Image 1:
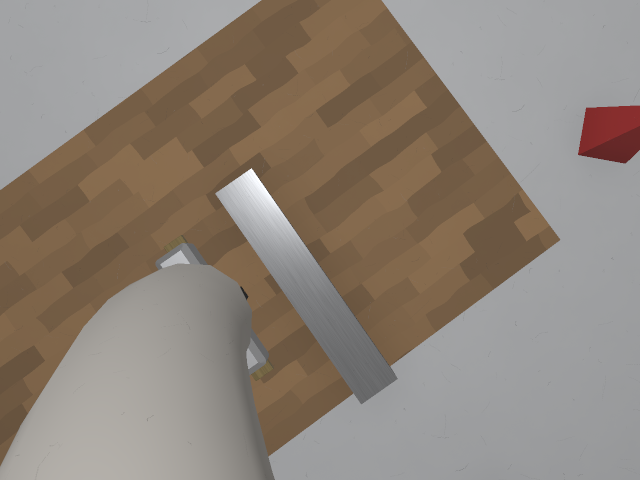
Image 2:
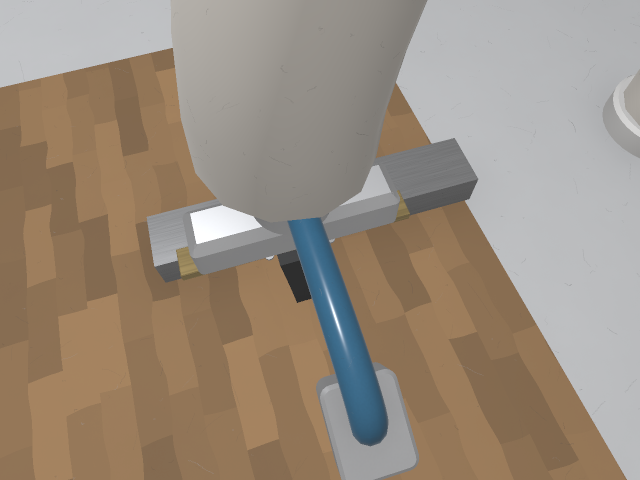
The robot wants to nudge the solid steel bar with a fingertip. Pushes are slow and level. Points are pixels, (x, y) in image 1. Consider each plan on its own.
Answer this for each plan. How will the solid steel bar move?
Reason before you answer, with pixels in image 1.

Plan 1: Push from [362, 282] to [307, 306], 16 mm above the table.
Center of mass: [306, 284]
Looking along the push, its line passes 19 mm left of the center of mass.
Pushing on the left turns it clockwise.
Answer: It slides, and turns clockwise by about 15° (seen from above).

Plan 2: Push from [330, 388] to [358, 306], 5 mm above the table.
Center of mass: [306, 284]
Looking along the push, its line passes 55 mm right of the center of mass.
Pushing on the right turns it counterclockwise.
Answer: It slides, and turns counterclockwise by about 25° (seen from above).

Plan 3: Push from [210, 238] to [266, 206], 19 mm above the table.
Center of mass: [306, 284]
Looking along the push, its line passes 85 mm left of the center of mass.
Pushing on the left turns it clockwise.
Answer: It slides, and turns clockwise by about 15° (seen from above).
